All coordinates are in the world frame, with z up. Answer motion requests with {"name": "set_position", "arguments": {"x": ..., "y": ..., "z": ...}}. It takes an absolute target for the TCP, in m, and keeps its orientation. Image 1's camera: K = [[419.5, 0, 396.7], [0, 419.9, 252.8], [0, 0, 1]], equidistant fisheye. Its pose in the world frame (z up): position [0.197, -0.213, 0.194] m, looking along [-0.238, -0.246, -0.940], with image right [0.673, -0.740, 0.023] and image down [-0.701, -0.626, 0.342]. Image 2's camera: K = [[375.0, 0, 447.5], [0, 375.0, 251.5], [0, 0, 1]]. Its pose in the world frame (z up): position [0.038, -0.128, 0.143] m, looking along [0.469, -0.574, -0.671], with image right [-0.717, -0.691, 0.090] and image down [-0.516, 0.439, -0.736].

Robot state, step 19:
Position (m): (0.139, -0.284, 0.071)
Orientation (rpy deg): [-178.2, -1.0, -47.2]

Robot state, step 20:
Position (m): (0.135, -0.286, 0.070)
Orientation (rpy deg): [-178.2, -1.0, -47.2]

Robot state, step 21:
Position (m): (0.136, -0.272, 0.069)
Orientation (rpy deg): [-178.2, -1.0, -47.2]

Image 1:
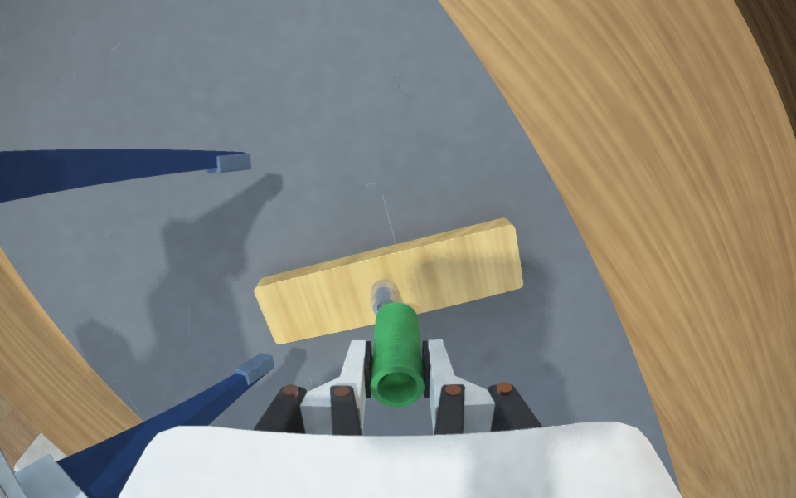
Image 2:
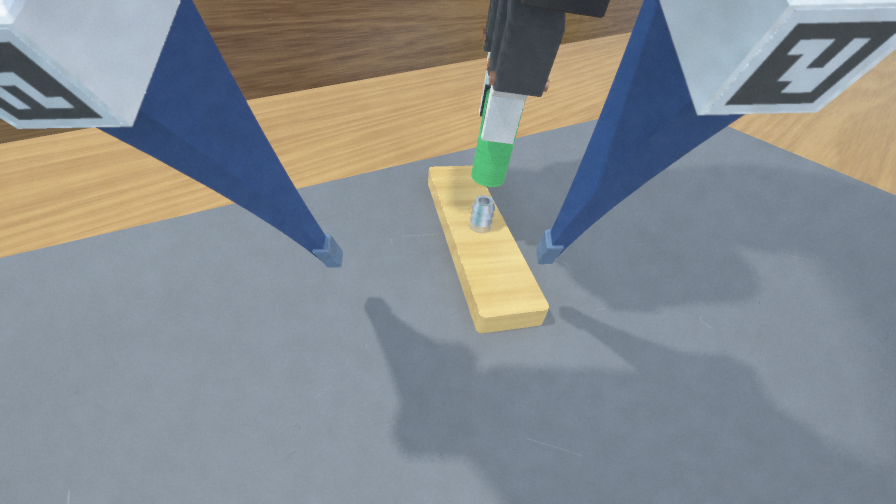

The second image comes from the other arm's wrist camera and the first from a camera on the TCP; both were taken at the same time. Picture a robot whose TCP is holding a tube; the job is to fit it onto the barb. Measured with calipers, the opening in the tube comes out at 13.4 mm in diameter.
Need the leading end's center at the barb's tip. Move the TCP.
{"name": "set_position", "arguments": {"x": 0.133, "y": -0.268, "z": 0.058}}
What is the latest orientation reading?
[-178.2, -1.0, -47.2]
